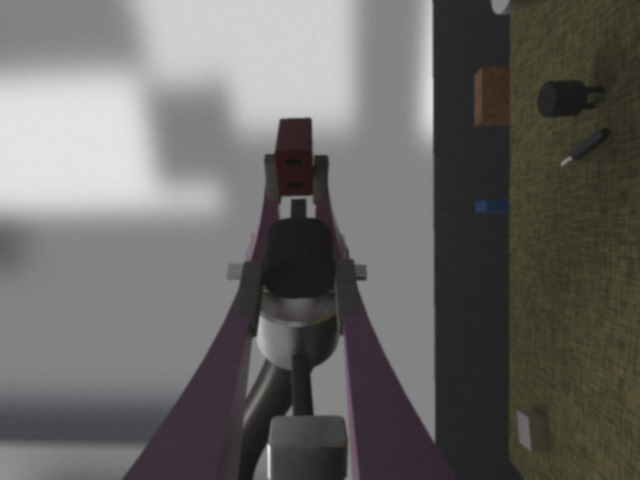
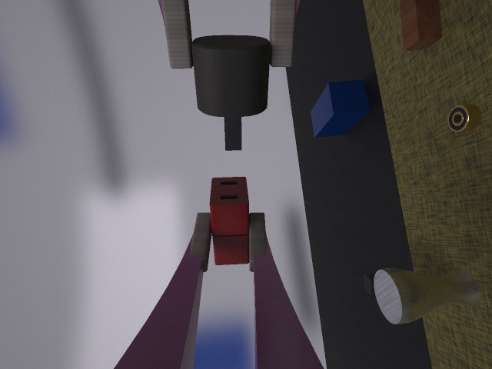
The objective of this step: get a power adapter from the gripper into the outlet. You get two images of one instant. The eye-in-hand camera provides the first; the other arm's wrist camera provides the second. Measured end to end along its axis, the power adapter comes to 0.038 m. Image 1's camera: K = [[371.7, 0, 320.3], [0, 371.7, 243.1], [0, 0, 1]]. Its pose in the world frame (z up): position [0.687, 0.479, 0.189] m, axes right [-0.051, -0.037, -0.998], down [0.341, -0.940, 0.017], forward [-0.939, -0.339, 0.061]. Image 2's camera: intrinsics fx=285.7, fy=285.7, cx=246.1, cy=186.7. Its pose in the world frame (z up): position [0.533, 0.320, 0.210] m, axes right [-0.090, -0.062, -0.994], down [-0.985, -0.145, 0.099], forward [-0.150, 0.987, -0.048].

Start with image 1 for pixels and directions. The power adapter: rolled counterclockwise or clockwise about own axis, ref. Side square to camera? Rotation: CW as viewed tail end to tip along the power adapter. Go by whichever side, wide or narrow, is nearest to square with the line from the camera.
counterclockwise
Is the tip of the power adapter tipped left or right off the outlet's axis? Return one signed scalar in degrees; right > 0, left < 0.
-1
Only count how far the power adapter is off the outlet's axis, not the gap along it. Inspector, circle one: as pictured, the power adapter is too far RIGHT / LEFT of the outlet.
Right
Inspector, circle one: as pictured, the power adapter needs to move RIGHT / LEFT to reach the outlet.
Left
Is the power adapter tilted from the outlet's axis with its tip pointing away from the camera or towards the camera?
towards
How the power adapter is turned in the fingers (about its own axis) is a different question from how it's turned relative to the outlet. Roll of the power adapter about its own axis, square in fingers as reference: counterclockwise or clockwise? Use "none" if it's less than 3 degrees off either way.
none
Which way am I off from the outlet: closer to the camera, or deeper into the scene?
Deeper into the scene.
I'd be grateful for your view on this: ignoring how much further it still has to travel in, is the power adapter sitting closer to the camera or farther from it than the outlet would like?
farther
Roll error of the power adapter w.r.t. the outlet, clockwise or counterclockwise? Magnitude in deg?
0 degrees
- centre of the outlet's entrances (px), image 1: [294, 174]
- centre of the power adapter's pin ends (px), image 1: [299, 210]
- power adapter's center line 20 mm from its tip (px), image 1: [299, 245]
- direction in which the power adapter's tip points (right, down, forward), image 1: [-0.03, -0.74, 0.67]
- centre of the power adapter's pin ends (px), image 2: [233, 142]
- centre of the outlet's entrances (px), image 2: [229, 189]
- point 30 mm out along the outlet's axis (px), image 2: [226, 126]
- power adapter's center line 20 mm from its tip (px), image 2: [232, 93]
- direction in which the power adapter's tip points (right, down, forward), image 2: [-0.01, 0.81, 0.59]
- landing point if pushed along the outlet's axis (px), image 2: [235, 193]
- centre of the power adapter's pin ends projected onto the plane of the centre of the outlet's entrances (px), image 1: [300, 180]
